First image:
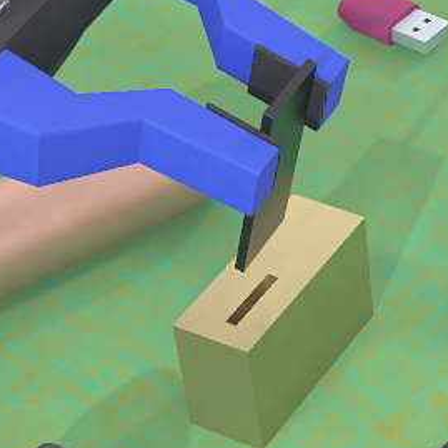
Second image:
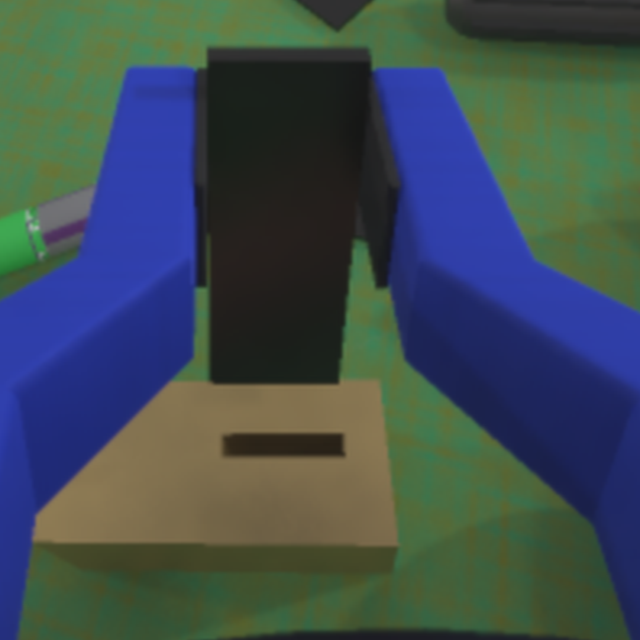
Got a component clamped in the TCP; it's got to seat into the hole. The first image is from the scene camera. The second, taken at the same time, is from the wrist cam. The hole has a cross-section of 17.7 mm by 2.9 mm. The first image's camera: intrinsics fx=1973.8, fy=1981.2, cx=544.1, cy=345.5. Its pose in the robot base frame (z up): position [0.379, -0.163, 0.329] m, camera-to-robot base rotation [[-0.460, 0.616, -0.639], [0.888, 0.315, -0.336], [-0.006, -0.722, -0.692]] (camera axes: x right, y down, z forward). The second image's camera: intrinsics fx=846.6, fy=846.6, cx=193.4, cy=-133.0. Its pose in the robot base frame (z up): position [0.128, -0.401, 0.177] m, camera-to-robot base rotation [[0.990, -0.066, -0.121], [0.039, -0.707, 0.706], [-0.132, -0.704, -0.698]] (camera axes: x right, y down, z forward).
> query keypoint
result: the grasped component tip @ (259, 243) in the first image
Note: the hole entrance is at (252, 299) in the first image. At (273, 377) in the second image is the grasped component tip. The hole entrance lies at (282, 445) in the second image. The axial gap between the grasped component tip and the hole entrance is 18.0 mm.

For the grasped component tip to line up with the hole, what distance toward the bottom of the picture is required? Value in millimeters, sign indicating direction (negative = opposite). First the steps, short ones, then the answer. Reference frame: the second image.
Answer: Tip at (273, 377), hole at (282, 445)
Gap along the axis ≈ 18.0 mm
Pushed straight in, it lands at (281, 411)
Its miss has a component of 33.7 px toward the top of the picture
Scale that way ≈ 8.05 px/mm
Offset = 33.7 / 8.05 = 4.2 mm
Final answer: +4.2

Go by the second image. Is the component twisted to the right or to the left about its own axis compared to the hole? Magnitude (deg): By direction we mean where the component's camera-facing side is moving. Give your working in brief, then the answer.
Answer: Across its tip, its midline runs from (208, 376) to (337, 377)
Matched to the hole, that would run from (208, 374) to (337, 379)
So it's rolled about 2° to the right
Final answer: 2 deg right

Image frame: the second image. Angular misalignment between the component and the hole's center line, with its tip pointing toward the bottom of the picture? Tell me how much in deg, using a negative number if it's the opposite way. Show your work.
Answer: Tip at (273, 377)
50 mm back along its center line: (287, 83)
If it were straight, that would be at (236, 222)
The difference has a component of 149.3 px toward the top of the picture
At about 9.46 px/mm, that's 149.3 / 9.46 = 15.8 mm
Its top leans asin(15.8 / 50) = 18° that way, so its tip points toward the bottom of the picture
Final answer: +18

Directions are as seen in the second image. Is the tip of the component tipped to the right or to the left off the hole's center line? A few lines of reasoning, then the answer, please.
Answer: Tip at (273, 377)
50 mm back along its center line: (287, 83)
If it were straight, that would be at (236, 222)
The difference has a component of 57.6 px to the right
At about 10.07 px/mm, that's 57.6 / 10.07 = 5.7 mm
Its top leans asin(5.7 / 50) = 7° that way, so its tip points to the left
Final answer: Left
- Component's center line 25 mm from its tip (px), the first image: (273, 175)
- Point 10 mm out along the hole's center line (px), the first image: (247, 265)
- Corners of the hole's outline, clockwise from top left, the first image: (268, 273), (278, 277), (235, 325), (225, 321)
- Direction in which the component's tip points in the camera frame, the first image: [-0.23, 0.52, 0.82]
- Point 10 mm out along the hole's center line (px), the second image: (278, 428)
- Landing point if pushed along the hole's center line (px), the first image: (268, 305)
